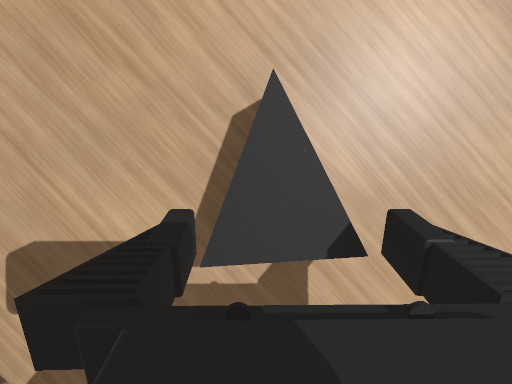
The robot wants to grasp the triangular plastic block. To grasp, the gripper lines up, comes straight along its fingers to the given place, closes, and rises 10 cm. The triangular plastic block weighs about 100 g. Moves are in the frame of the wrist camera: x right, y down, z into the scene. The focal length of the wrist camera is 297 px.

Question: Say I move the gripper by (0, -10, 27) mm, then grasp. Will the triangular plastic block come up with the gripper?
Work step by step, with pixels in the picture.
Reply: Open fingertips: (207, 202) and (358, 202)
Their height above the table: 25 mm
Way in: clear.
The fingers overlap it by 18 mm from their tips.
Width at the pads: 60 mm
Once gripped, the pads press on it about 25° from head-on.
Weight: about 100 g
Center of mass: (276, 195)
The pads can hold that.
Answer: Yes
